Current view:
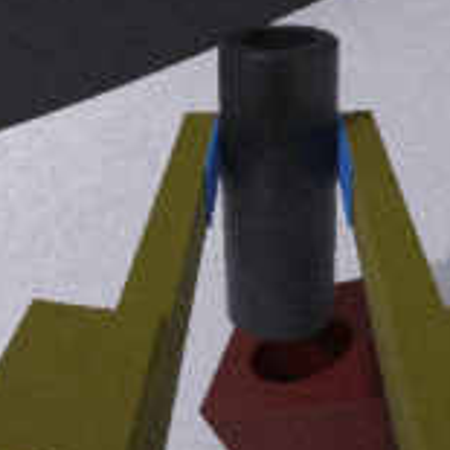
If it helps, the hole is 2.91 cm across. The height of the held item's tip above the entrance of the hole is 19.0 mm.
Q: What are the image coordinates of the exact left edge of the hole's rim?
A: (251, 367)
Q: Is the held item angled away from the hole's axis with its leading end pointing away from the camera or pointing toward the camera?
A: away
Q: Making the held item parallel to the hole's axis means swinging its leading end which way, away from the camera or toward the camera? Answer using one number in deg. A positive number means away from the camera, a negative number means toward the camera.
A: -7
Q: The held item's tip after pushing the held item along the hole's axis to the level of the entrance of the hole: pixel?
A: (307, 356)
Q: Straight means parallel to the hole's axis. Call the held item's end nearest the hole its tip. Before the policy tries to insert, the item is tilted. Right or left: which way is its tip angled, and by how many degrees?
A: Left, 20 degrees
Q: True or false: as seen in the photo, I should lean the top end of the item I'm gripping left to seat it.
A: True
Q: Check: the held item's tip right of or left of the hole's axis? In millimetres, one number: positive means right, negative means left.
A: 0
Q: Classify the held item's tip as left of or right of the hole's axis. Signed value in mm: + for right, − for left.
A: 0
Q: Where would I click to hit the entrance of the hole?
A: (300, 346)
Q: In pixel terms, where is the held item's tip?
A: (280, 309)
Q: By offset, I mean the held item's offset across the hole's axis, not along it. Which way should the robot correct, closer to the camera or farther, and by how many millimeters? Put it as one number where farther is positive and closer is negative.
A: +6 mm
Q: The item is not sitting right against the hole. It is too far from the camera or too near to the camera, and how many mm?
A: Too near to the camera, by 6 mm.
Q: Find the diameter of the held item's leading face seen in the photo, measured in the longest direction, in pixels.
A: 107 px
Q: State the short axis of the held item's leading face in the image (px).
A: 60 px
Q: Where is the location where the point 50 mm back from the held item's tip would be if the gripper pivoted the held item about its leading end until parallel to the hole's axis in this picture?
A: (200, 153)
